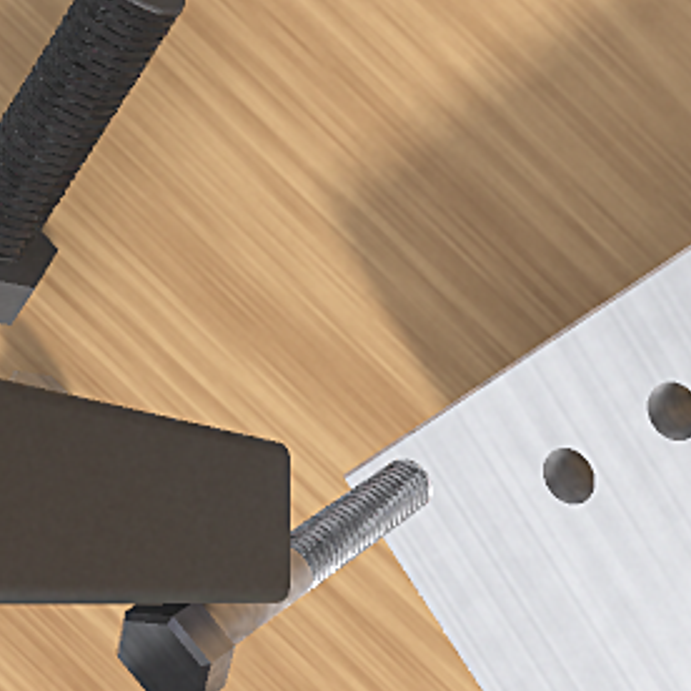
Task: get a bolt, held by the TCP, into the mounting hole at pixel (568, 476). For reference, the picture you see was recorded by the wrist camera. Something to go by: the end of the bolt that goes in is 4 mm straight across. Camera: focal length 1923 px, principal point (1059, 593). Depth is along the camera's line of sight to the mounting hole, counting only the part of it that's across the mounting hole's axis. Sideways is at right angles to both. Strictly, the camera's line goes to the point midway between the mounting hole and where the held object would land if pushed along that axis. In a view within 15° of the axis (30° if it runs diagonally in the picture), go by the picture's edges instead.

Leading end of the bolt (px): (410, 482)
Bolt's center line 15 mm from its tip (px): (281, 574)
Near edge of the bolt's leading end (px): (428, 472)
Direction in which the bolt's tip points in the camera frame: [0.29, -0.46, 0.84]
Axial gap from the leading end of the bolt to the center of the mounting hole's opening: 23.8 mm
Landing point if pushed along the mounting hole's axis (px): (582, 401)
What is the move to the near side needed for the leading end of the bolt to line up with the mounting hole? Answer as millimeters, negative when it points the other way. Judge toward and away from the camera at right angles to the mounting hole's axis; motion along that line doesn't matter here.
-4.9
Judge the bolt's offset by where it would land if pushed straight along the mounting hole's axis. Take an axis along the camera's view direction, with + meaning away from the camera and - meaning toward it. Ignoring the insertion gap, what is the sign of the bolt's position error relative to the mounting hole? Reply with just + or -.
-
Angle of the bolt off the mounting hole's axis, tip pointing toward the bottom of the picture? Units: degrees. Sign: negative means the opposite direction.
-7
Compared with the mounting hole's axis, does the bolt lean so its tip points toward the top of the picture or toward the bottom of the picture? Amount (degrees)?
7° up
